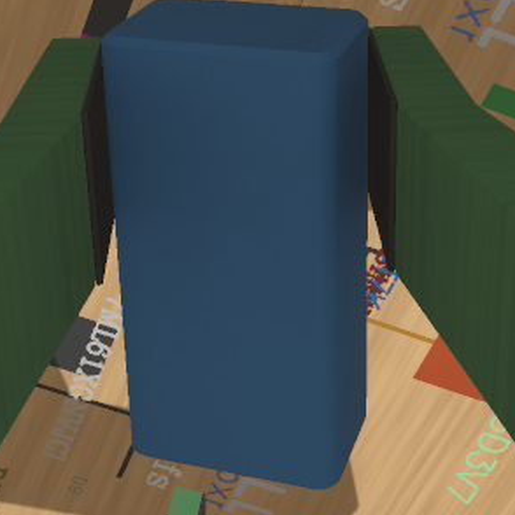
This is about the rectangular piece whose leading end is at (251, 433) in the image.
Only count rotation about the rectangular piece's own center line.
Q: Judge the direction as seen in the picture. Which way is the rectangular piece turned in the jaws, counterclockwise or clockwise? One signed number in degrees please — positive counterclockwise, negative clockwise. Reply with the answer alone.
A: -20.3

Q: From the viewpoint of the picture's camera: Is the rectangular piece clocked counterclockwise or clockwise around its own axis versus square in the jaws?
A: Clockwise

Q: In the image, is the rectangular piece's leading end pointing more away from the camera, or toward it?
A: Away
